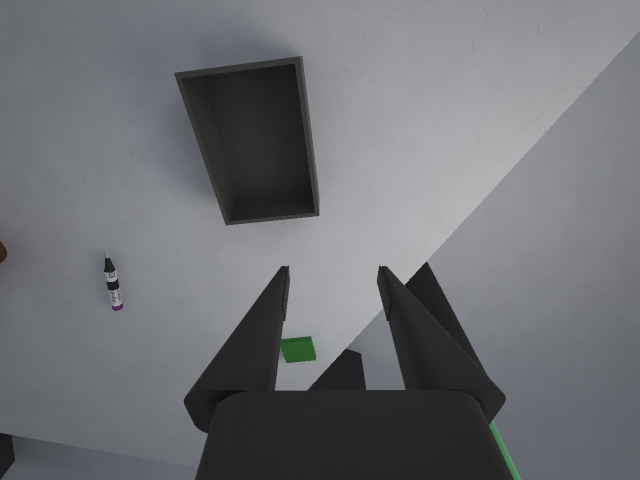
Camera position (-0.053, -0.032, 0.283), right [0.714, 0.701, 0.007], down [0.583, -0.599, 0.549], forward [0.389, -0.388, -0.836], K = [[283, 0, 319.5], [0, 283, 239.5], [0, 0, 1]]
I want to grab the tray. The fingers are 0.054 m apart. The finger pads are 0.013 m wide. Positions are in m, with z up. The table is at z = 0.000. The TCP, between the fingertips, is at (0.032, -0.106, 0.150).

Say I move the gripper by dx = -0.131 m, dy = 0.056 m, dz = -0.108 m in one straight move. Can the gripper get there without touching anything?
Yes

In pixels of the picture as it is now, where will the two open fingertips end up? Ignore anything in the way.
(210, 18) and (290, 19)

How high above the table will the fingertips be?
0.042 m

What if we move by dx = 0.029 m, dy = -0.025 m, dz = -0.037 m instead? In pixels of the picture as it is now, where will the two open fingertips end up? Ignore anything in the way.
(300, 280) and (368, 280)

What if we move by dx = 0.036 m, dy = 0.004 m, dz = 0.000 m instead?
(335, 300) and (417, 300)

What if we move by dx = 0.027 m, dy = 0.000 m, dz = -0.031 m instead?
(320, 265) and (393, 265)

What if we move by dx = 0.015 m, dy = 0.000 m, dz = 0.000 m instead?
(308, 286) and (393, 286)
